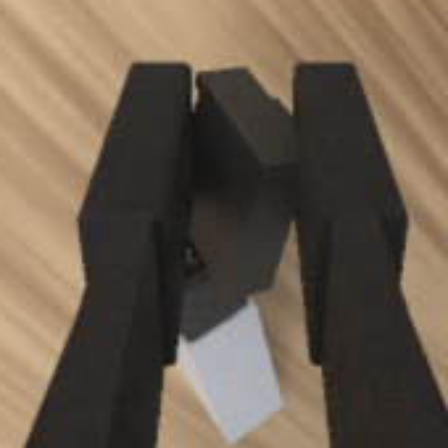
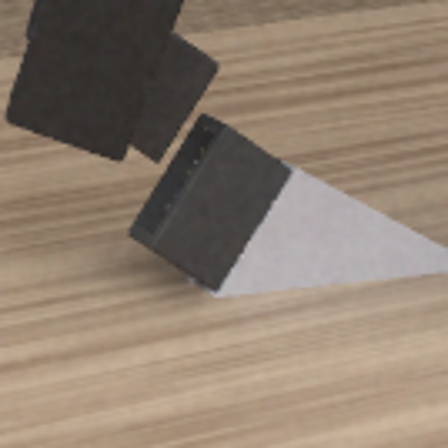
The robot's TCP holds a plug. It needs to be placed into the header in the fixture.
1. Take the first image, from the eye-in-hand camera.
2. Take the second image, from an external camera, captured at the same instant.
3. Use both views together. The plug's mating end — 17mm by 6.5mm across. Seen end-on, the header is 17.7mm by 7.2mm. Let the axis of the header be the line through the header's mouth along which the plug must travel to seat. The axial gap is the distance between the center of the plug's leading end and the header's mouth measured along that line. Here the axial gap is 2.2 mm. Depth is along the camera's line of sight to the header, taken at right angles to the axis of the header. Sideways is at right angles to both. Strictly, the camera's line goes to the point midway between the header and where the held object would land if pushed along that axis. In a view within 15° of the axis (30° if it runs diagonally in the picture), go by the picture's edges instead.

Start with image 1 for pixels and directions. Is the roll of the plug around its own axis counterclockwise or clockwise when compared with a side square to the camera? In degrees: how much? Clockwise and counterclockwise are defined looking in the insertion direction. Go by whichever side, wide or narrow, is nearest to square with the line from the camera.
counterclockwise, 35°
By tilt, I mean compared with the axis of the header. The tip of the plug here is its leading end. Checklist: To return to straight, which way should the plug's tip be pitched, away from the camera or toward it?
The tip should be pitched 7° away from the camera.
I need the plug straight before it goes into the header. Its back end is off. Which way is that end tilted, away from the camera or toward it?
Away from the camera.
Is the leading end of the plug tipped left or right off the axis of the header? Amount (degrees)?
left, 18°
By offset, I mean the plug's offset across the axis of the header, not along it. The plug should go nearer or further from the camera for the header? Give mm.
Further, 7.4 mm.
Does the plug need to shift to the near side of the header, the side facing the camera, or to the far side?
far
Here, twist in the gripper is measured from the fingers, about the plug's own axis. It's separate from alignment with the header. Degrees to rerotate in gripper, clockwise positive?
+26°
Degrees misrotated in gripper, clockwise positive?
-26°
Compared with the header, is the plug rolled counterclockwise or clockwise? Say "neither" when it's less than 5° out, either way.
clockwise
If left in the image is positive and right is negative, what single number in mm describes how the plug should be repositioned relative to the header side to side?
+6.9 mm
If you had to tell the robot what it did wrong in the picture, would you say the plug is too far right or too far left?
I'd say it's too far right.
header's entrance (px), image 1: [165, 230]
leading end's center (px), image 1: [221, 251]
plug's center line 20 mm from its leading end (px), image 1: [248, 137]
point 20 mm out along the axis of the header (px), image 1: [138, 140]
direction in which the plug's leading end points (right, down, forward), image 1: [-0.18, 0.82, 0.55]
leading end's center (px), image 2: [189, 114]
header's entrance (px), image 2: [175, 179]
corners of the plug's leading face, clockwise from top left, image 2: [220, 63], [219, 69], [158, 164], [160, 157]
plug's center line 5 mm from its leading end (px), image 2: [161, 94]
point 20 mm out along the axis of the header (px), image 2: [69, 107]
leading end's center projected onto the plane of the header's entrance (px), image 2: [200, 122]
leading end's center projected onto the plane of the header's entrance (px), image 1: [223, 260]
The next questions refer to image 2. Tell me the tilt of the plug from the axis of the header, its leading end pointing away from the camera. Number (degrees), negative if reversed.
-19
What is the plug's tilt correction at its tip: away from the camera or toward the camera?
The tip needs 19° away from the camera.
